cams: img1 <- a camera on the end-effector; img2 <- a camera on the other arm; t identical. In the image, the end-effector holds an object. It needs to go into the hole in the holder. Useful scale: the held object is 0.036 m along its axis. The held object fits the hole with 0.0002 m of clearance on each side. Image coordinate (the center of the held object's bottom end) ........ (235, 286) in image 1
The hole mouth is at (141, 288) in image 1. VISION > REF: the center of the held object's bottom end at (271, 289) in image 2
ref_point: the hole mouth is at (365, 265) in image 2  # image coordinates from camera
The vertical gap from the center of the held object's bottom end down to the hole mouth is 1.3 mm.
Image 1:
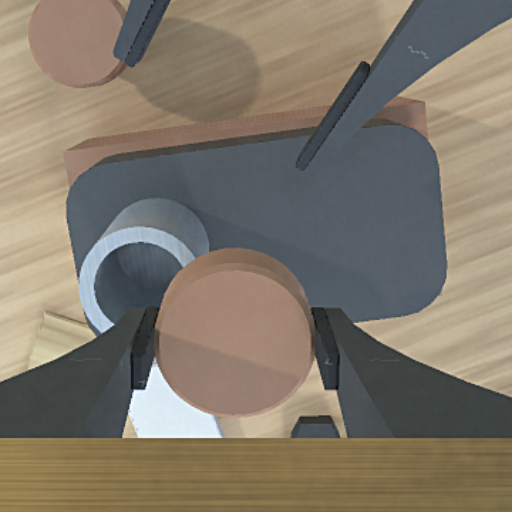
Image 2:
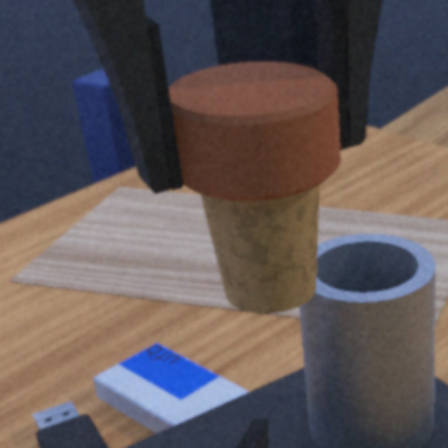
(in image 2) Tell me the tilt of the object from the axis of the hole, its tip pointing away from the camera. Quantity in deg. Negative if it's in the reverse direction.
0
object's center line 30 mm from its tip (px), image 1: (235, 332)
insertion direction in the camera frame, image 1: [-0.01, -0.22, 0.97]

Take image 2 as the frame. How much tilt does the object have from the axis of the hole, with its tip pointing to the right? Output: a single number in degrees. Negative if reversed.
0
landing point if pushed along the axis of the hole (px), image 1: (235, 284)
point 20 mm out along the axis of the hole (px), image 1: (129, 316)
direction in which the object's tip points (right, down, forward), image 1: [-0.01, -0.22, 0.97]
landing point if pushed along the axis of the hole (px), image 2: (271, 296)

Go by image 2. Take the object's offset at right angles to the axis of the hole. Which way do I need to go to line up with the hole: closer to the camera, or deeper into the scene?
Deeper into the scene.

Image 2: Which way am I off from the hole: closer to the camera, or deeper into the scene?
Closer to the camera.
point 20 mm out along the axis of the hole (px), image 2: (361, 164)
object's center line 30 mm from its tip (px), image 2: (253, 124)

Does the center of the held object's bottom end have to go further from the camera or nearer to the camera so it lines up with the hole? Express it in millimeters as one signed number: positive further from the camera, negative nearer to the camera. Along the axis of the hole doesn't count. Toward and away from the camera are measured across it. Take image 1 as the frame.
4.8

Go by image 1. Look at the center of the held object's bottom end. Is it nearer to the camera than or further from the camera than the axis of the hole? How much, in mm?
nearer, 4.8 mm
